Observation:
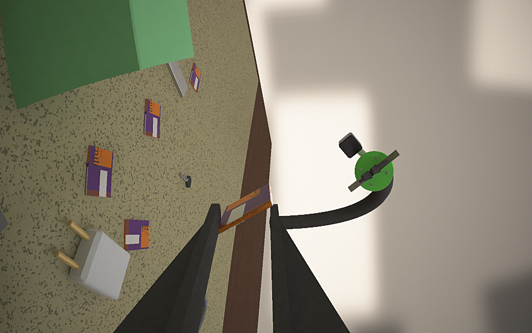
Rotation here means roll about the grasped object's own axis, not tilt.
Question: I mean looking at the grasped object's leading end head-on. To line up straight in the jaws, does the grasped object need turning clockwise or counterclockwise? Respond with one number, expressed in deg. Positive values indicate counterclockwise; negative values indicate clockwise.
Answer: +29
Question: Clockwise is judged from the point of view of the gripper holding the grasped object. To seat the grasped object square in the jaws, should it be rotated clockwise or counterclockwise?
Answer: Clockwise
